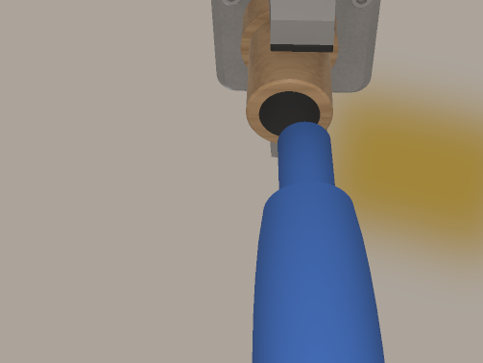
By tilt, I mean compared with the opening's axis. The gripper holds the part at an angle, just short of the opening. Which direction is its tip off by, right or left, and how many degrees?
Left, 2 degrees

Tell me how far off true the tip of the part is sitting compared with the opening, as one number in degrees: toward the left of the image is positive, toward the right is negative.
2°

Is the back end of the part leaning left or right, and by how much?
Right, 2°

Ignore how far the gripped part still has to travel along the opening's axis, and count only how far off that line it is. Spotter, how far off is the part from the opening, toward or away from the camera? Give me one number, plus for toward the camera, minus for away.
-4.9 mm

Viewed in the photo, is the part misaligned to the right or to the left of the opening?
Right

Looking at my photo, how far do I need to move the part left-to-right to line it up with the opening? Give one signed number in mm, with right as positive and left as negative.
-2.3 mm

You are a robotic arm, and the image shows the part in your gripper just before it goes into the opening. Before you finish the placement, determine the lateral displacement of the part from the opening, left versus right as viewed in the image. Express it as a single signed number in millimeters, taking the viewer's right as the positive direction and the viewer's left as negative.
+2.3 mm
